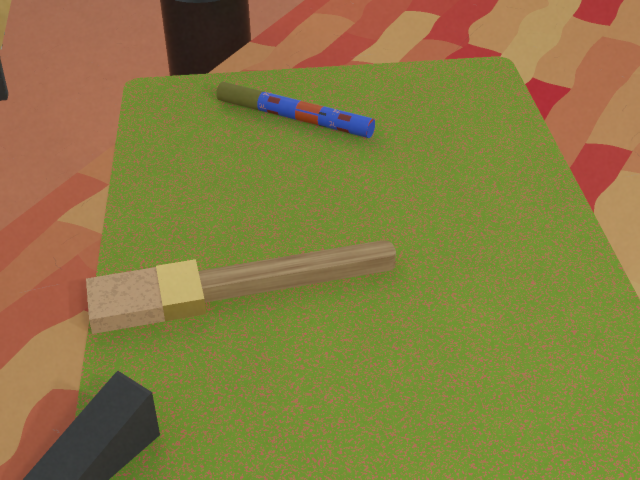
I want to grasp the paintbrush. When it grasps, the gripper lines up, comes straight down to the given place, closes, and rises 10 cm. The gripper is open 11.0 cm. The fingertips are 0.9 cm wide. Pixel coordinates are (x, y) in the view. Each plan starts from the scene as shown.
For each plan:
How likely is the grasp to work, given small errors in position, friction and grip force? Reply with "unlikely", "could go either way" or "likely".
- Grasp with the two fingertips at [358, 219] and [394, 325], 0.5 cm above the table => likely
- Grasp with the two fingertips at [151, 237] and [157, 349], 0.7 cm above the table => likely
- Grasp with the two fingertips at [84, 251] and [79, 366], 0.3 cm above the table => could go either way
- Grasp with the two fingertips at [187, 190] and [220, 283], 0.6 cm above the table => unlikely
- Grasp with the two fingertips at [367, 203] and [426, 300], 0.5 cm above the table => unlikely
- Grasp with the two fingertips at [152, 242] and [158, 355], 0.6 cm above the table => likely
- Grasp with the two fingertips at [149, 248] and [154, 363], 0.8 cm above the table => likely
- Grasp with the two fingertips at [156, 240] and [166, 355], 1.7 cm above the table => unlikely
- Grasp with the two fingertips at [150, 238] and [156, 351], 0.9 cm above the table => likely
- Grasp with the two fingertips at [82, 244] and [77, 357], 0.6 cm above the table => unlikely
